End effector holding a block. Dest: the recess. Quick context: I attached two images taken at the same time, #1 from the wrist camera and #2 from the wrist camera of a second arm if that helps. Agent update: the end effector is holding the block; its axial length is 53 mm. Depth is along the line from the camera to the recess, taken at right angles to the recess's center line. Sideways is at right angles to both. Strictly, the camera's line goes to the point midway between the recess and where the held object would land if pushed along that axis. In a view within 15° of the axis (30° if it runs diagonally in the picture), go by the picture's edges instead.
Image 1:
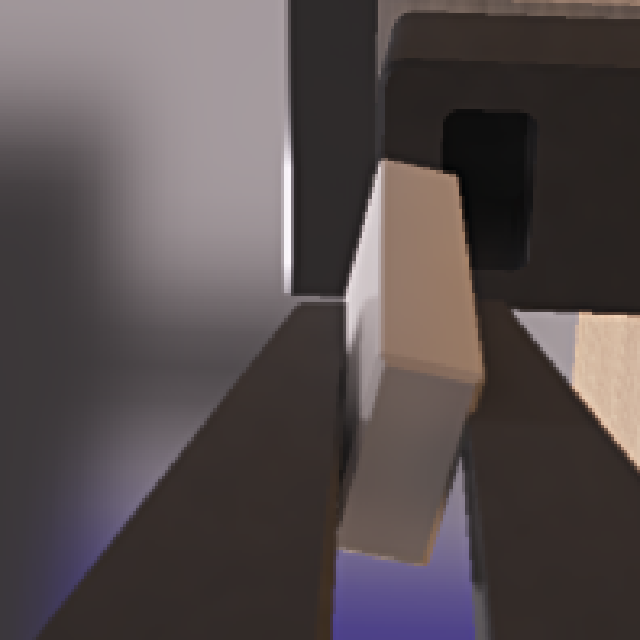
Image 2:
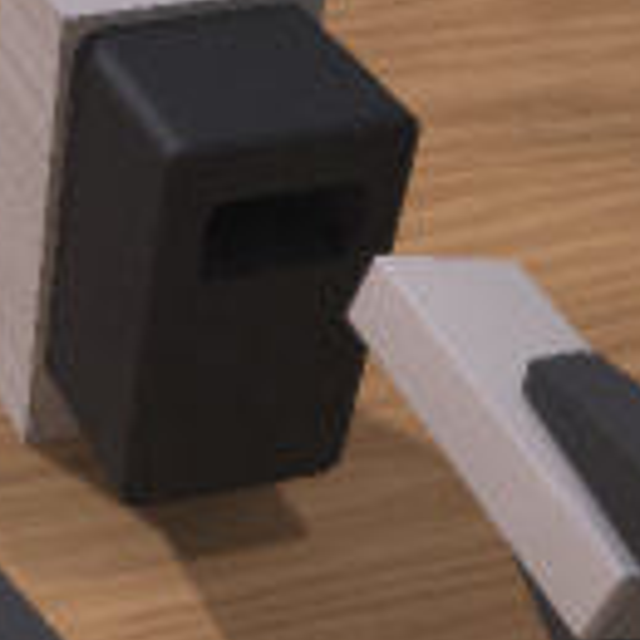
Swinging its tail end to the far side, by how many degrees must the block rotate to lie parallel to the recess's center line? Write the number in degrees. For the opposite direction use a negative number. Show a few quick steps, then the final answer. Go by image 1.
Tip at [399, 241]
50 mm back along its center line: [403, 449]
If it were straight, that would be at [371, 440]
The difference has a component of 8.2 px to the far side
At about 10.15 px/mm, that's 8.2 / 10.15 = 0.8 mm
Its tail end leans asin(0.8 / 50) = 1° that way, so its tip points to the near side
Answer: -1
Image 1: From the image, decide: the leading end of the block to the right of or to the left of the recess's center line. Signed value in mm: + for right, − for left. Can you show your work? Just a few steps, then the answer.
Tip at [399, 241], recess at [486, 191]
Gap along the axis ≈ 29.3 mm
Pushed straight in, it lands at [410, 168]
Its miss has a component of 77.8 px left
Scale that way ≈ 7.2 px/mm
Offset = 77.8 / 7.2 = 10.8 mm
Answer: -10.8
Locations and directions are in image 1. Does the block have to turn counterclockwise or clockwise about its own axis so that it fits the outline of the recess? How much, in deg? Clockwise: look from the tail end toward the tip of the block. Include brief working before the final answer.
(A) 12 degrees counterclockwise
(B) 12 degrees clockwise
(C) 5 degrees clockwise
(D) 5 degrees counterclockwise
Across its tip, its midline runs from [367, 233] to [432, 248]
Matched to the recess, that would run from [366, 240] to [433, 242]
So it's rolled about 12° clockwise
Answer: A
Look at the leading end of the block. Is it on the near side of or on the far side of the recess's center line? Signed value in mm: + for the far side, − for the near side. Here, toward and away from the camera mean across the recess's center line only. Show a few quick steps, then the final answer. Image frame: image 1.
Image 1: tip at [399, 241], recess at [486, 191]
Image 2: tip at [428, 285], recess at [283, 232]
Let g be the gap along the axis, d the offset away from image 1's camera, and s the offset to the right in image 1
s ≈ -10.8 mm
In image 1 it looks 5.7 mm out along the axis: 0.31 g + 0.95 d + 0.08 s = 5.7
In image 2 it looks 15.7 mm out along the axis: 0.7 g - 0.46 d + 0.55 s = 15.7
Solving: g = 29.2 mm, d = -2.6 mm
Answer: -2.6
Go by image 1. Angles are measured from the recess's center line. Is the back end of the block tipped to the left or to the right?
right
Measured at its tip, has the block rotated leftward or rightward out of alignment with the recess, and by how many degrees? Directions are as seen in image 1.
Leftward, 3°
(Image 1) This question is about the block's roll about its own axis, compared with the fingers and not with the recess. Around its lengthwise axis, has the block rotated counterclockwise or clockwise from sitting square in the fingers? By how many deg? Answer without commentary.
14 degrees clockwise
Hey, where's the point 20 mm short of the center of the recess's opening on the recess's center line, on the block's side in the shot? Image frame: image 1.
[488, 241]
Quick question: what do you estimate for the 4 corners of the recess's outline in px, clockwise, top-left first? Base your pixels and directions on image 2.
[209, 204], [371, 179], [353, 259], [196, 285]
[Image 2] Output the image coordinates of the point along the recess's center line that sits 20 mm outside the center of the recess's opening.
[353, 317]
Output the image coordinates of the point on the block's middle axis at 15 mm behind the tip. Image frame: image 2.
[491, 365]
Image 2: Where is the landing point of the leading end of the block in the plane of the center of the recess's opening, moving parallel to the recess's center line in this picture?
[317, 161]
